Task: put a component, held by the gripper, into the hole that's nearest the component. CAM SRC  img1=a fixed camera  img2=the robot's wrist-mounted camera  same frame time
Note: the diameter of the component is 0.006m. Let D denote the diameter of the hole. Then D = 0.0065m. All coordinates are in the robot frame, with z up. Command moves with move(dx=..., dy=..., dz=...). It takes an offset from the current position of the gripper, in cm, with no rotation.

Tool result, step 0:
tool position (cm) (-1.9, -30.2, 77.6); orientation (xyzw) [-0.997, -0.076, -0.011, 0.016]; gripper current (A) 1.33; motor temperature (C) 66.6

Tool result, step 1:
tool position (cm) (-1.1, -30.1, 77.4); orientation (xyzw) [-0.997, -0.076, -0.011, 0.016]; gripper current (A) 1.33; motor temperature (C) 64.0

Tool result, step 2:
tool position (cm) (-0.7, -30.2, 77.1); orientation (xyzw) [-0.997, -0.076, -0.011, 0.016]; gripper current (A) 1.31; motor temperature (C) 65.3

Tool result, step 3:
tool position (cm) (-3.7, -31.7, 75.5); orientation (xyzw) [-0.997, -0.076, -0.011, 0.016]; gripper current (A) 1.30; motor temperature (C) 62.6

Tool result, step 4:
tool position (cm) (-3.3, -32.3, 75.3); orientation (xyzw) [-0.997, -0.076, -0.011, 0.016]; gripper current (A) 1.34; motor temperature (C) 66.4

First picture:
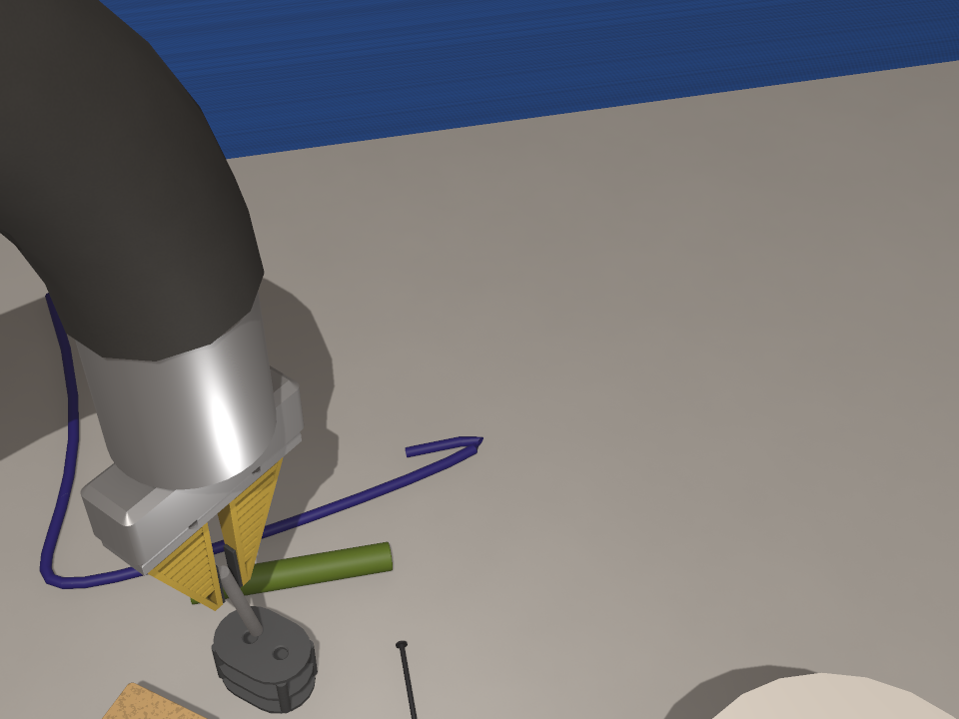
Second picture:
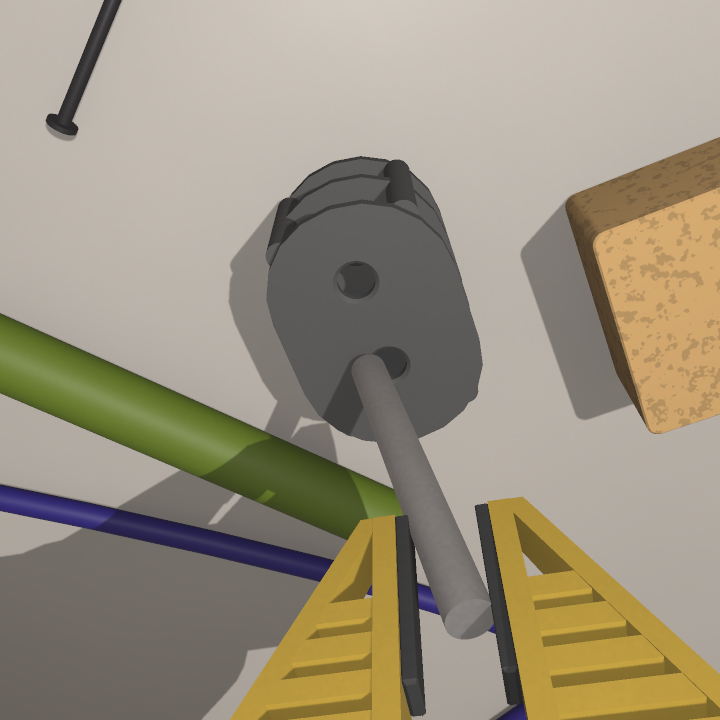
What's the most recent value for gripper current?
1.34 A

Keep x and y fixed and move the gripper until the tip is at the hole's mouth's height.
move(dx=0.0, dy=0.0, dz=-0.2)

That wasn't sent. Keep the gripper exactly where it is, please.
move(dx=0.0, dy=0.0, dz=0.0)
